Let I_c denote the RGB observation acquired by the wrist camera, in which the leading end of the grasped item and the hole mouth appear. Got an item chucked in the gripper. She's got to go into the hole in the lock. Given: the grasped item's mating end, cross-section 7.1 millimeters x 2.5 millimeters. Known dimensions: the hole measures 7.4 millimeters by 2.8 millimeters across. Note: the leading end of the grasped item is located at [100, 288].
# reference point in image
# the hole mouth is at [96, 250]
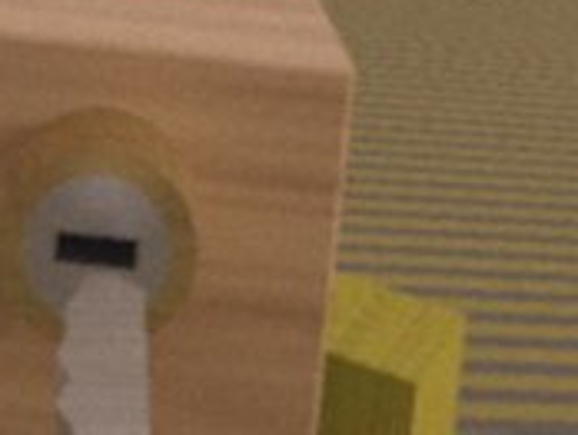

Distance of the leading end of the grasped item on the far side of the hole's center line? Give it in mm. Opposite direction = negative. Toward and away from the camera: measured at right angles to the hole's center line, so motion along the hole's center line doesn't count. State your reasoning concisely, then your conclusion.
Tip at [100, 288], hole at [96, 250]
Gap along the axis ≈ 6.4 mm
Pushed straight in, it lands at [101, 255]
Its miss has a component of 4.4 px to the far side
Scale that way ≈ 11.33 px/mm
Offset = 4.4 / 11.33 = 0.4 mm
Answer: 0.4

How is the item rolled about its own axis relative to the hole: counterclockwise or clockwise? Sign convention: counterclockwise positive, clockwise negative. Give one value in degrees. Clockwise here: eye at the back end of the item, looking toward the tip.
6

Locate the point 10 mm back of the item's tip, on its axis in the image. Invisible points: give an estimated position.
[98, 349]
